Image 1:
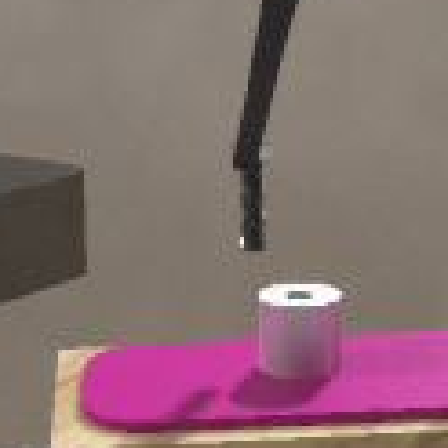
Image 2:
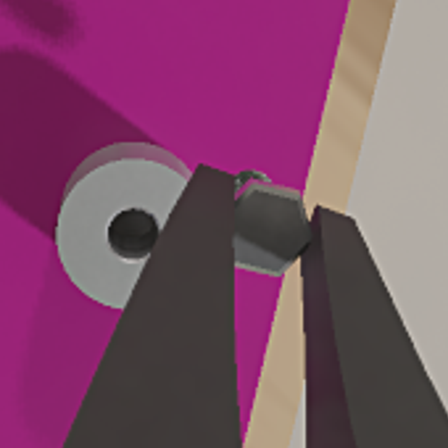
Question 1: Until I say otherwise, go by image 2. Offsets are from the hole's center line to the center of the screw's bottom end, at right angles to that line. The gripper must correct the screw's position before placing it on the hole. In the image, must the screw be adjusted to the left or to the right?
To the left

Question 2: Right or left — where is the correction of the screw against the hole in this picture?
Left

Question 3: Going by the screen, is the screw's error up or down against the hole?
The error is up on the screen.

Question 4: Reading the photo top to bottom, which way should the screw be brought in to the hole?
Toward the bottom
